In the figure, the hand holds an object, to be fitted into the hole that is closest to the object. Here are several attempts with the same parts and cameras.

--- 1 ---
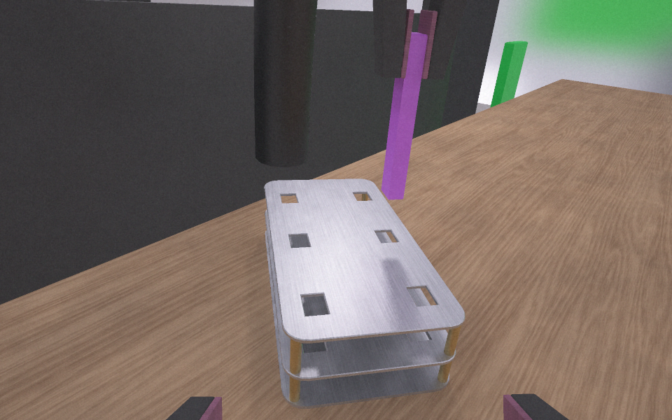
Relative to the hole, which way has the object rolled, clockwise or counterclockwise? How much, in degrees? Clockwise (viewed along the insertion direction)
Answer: 0°
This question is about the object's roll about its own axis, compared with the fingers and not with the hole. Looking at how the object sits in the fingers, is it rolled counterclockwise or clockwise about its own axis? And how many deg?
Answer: 0°

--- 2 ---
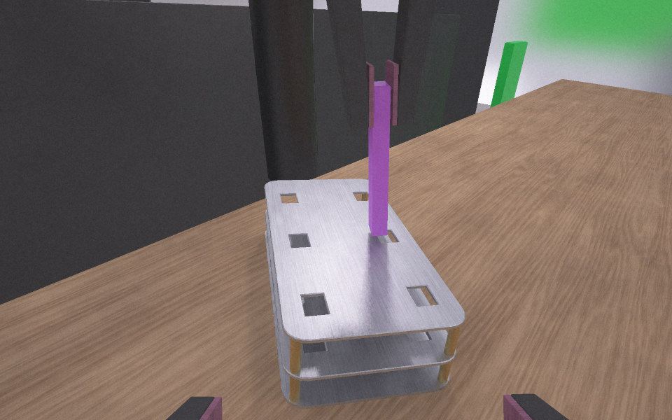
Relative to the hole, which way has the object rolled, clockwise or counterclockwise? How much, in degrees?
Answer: Clockwise, 7°
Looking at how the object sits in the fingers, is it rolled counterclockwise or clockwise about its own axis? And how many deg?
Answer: Clockwise, 4°
